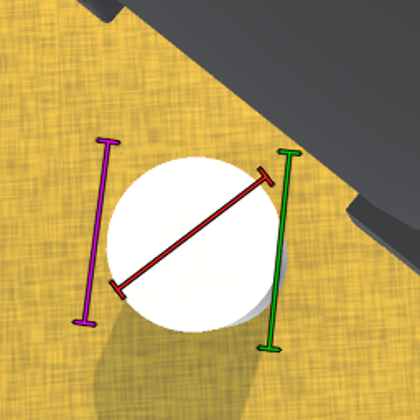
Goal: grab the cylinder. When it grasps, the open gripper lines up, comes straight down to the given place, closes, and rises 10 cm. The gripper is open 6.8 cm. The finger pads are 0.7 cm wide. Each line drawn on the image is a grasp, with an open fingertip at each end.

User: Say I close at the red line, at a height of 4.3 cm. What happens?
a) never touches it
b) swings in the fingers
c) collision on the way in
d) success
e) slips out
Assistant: d
